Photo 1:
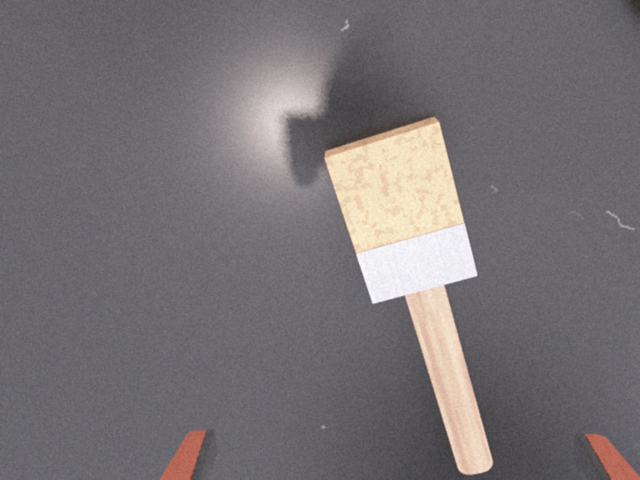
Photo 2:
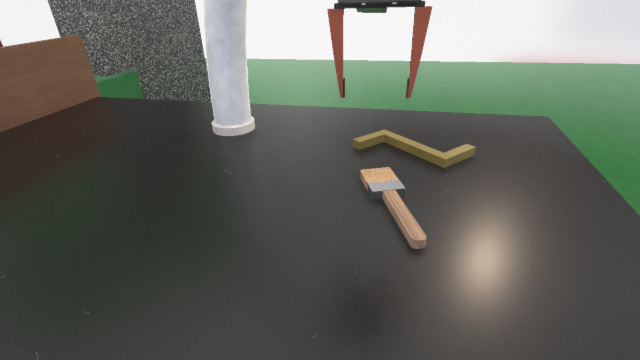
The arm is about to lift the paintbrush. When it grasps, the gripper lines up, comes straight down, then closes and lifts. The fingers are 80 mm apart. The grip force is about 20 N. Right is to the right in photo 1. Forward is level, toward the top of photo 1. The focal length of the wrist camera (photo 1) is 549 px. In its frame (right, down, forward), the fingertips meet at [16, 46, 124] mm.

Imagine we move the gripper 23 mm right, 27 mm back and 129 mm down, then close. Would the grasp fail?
No

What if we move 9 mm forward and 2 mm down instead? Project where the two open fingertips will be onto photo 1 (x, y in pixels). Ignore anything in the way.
[215, 403] and [577, 406]

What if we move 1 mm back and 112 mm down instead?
[274, 247] and [467, 245]
